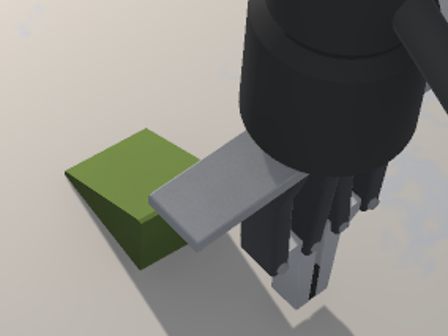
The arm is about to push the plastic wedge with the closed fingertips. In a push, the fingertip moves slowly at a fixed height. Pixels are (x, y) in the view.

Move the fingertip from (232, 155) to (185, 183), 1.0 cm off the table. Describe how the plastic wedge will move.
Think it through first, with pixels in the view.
In the view, it goes mostly left.
The center of mass is at (154, 196).
The push's line passes through the center of mass.
Pushing left, through the center of mass, slides it with almost no turn.
Answer: It slides along with almost no turn.
